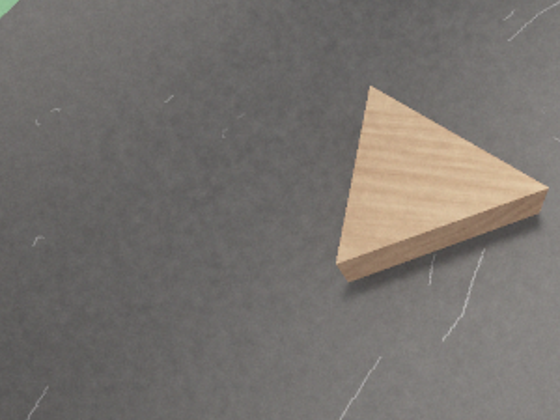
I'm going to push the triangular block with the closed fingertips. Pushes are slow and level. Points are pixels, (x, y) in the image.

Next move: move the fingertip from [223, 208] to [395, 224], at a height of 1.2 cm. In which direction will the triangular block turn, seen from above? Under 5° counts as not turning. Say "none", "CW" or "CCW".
CCW
